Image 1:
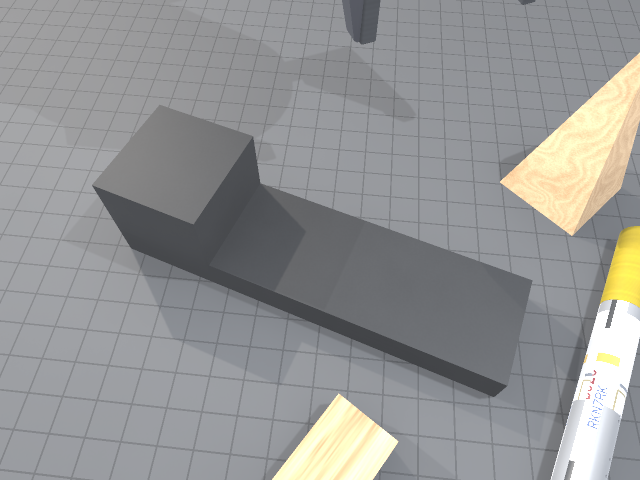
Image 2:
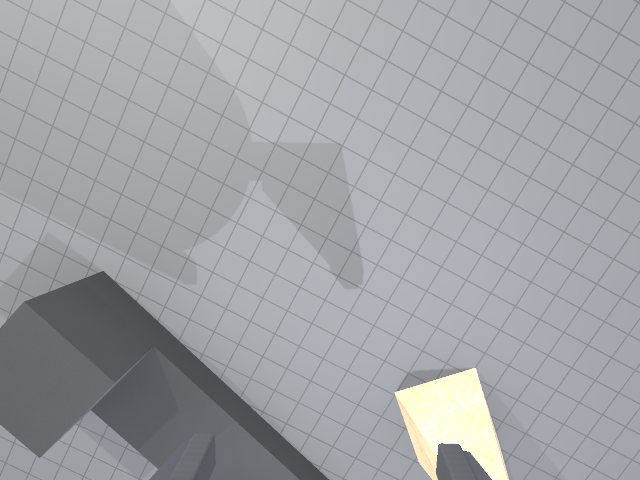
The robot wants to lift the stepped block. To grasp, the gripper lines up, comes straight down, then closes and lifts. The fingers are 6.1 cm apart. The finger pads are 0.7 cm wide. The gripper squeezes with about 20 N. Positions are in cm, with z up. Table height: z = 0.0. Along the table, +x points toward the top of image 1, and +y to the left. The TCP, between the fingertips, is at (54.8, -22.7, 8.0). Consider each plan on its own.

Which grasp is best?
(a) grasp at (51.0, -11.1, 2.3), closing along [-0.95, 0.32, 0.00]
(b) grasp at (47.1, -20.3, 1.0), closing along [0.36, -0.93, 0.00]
(a)

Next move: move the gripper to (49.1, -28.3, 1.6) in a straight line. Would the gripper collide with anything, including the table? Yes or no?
Yes

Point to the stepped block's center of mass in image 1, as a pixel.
(276, 237)

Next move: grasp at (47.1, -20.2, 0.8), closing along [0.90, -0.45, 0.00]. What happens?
It's held firmly, and lifts cleanly.

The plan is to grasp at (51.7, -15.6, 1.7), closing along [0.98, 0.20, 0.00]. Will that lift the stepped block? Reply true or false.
false

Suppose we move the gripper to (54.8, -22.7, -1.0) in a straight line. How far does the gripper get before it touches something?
About 8.0 cm

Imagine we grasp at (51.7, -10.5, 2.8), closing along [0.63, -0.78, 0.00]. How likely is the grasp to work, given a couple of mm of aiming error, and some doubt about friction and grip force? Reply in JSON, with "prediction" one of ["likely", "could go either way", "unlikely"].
{"prediction": "unlikely"}

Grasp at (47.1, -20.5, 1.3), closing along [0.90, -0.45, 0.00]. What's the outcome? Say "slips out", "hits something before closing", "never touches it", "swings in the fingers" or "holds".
holds

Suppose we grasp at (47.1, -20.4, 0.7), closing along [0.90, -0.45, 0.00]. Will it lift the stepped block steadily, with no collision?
Yes.

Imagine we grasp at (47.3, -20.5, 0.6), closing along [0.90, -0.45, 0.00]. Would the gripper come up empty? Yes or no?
No
